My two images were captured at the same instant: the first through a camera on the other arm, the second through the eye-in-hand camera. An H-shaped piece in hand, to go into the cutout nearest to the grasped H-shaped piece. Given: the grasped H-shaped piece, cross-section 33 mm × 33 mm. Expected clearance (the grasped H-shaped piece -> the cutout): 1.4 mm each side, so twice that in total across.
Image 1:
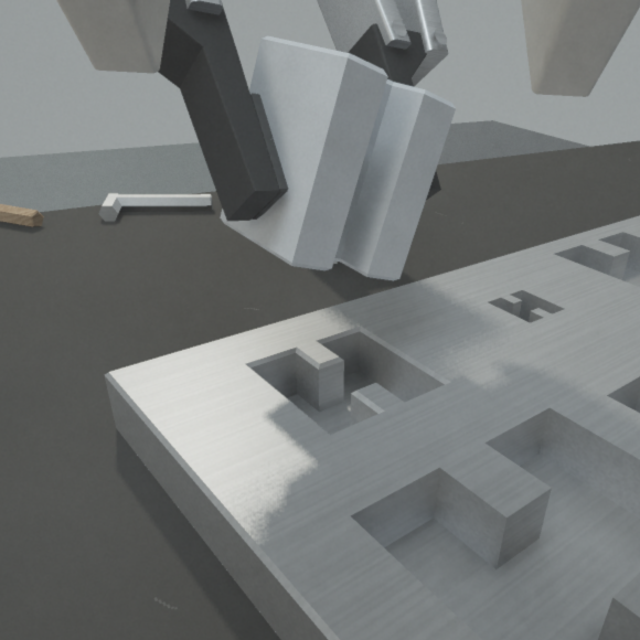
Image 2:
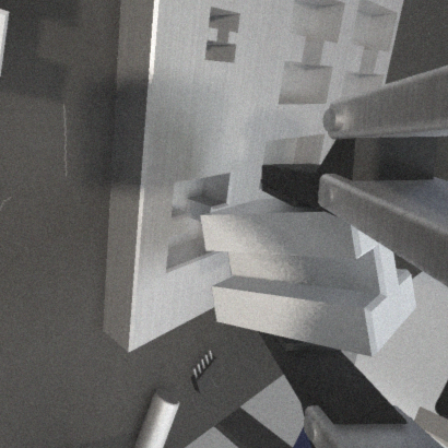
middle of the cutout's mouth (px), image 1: [347, 372]
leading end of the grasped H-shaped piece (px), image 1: [309, 252]
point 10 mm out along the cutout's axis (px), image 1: [347, 338]
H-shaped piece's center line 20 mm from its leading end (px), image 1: [332, 172]
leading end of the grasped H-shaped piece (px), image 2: [236, 255]
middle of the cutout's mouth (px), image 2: [201, 219]
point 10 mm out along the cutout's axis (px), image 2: [221, 227]
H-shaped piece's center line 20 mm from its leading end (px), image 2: [295, 259]
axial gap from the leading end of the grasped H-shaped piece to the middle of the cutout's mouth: 27 mm
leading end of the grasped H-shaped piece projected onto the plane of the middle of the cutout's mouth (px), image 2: [175, 228]
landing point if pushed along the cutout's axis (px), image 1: [311, 348]
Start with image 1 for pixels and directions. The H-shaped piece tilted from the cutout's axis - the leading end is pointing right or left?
left
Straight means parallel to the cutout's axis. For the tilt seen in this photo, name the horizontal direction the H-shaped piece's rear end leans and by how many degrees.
Right, 16°
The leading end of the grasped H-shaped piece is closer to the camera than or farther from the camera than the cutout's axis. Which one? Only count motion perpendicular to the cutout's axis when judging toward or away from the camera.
farther
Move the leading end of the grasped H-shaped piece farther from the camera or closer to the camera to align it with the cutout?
closer
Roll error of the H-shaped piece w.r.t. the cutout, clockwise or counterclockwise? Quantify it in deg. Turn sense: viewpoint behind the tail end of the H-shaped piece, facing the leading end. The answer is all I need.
0°
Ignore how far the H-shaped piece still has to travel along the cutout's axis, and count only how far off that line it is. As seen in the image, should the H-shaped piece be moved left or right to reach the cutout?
Right
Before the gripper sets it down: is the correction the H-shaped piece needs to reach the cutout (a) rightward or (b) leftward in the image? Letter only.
a
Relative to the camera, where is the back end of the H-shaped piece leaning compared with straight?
Away from the camera
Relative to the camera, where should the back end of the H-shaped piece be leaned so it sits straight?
Toward the camera
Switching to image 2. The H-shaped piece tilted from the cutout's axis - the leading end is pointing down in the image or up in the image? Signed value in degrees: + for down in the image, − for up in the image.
18
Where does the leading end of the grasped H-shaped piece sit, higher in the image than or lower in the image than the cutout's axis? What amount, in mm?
7 mm lower
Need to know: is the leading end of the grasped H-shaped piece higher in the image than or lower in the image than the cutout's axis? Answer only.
lower
